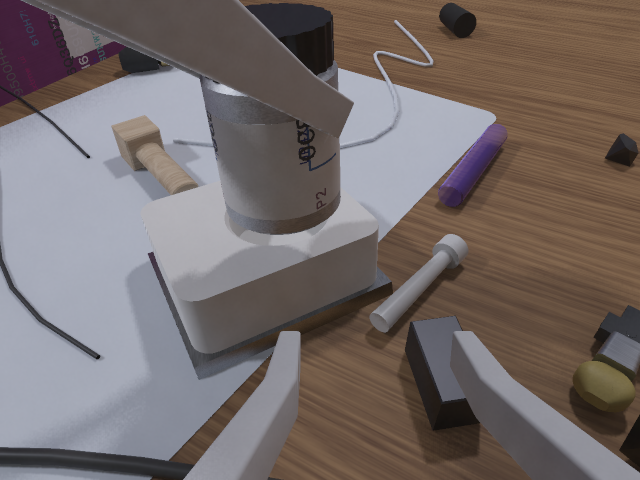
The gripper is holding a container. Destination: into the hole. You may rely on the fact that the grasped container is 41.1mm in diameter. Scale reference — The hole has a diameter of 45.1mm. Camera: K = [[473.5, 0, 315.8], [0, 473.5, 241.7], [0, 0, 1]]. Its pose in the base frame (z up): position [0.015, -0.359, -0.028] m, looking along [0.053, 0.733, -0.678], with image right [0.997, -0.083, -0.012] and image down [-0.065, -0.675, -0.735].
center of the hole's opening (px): [278, 211]
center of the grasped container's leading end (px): [283, 203]
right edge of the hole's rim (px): [328, 205]
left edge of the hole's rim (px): [228, 216]
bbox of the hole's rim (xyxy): [228, 184, 328, 242]
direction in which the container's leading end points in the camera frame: [0.05, 0.78, 0.62]
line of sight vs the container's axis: 56.3°
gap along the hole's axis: 25.8 mm
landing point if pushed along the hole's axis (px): [289, 257]
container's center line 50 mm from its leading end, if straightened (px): [268, 63]
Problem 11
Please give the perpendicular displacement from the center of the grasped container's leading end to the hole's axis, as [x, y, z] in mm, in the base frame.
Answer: [-3.8, 32.4, -2.4]
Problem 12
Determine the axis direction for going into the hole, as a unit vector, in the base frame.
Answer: [0.03, -0.07, -1.00]
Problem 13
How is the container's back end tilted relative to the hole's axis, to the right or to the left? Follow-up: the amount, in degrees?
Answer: left, 0.2°
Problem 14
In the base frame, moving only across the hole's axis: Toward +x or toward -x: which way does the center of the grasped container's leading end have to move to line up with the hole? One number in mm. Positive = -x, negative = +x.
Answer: 3.8
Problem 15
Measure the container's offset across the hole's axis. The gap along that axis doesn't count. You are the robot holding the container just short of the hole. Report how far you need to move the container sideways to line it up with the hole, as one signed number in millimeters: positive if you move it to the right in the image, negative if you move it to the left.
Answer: -2.4 mm
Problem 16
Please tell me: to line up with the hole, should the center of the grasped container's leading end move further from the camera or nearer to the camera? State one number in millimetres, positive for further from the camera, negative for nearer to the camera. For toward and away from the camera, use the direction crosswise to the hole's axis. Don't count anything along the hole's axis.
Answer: 32.6
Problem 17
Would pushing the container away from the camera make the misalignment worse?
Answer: No
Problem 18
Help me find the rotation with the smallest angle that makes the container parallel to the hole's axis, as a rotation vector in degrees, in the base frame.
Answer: [0, 0, 0]
